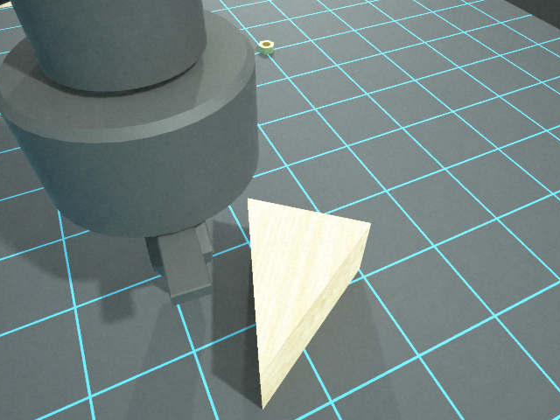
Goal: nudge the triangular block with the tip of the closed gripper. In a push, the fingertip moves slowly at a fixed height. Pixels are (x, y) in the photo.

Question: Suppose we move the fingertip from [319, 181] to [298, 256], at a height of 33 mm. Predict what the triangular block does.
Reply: It slides along with almost no turn.

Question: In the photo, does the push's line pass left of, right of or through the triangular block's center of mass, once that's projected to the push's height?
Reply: Through it

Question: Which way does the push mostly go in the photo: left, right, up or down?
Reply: down
